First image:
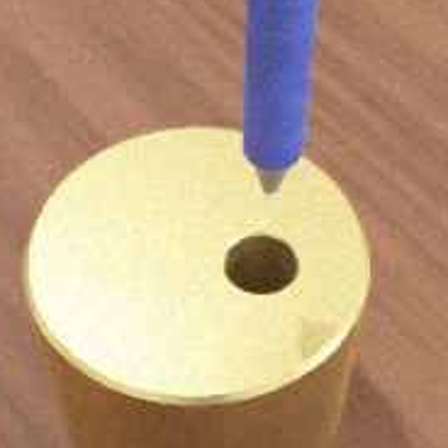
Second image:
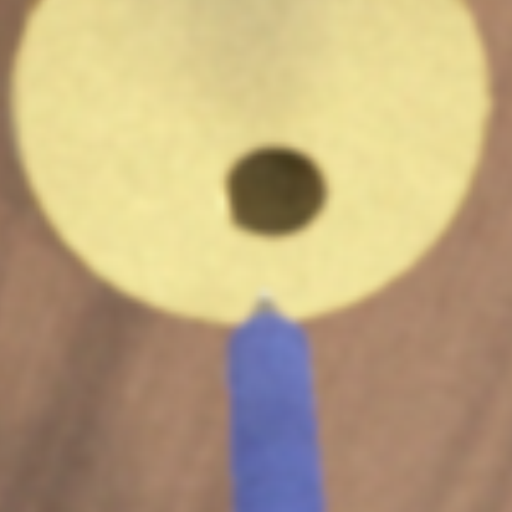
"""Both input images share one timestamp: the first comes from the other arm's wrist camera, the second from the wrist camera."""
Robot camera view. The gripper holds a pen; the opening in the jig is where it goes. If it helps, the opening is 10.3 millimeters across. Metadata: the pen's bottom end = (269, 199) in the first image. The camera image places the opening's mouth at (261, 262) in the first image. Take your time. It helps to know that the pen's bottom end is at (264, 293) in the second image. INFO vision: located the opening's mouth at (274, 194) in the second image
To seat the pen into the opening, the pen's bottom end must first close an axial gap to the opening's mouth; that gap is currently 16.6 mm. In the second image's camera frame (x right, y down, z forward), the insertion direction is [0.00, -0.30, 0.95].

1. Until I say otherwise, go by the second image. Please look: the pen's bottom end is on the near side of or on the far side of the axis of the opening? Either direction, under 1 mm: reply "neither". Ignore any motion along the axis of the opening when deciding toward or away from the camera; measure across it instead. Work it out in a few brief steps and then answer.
The second image: leading end at (264, 293), opening at (274, 194)
The first image: leading end at (269, 199), opening at (261, 262)
Let g be the gap along the axis, d the offset away from the second image's camera, and s the offset to the right in the second image
s ≈ -1.7 mm
In the second image it looks 9.0 mm out along the axis: 0.47 g + 0.89 d + 0.01 s = 9.0
In the first image it looks 8.0 mm out along the axis: 0.59 g - 0.33 d + 0.74 s = 8.0
Solving: g = 16.5 mm, d = 1.4 mm
Answer: far side
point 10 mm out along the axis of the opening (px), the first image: (263, 218)
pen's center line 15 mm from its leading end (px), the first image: (274, 115)
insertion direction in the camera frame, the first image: [-0.11, 0.59, 0.80]
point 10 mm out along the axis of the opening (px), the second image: (278, 243)
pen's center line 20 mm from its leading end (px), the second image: (272, 417)
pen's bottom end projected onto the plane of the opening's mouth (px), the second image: (258, 207)
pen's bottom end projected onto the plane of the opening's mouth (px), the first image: (264, 275)
